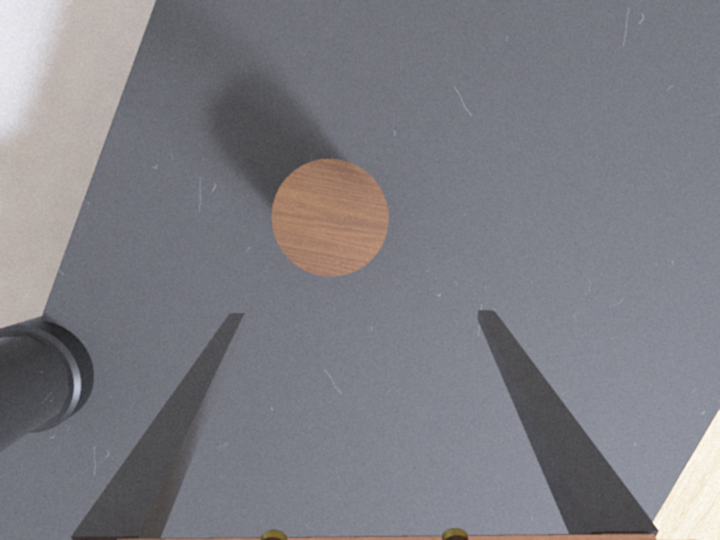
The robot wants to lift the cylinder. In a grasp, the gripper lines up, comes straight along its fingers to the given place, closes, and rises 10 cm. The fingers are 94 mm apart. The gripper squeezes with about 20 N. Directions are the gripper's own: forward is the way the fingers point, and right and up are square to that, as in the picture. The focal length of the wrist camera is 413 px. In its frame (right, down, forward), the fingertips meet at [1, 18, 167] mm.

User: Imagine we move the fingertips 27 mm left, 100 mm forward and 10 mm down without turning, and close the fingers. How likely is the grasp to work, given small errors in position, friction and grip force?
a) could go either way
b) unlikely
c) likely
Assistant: a

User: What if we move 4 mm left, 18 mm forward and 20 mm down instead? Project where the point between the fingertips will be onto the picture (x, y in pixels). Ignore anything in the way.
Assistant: [352, 330]

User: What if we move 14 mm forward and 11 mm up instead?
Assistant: [361, 275]
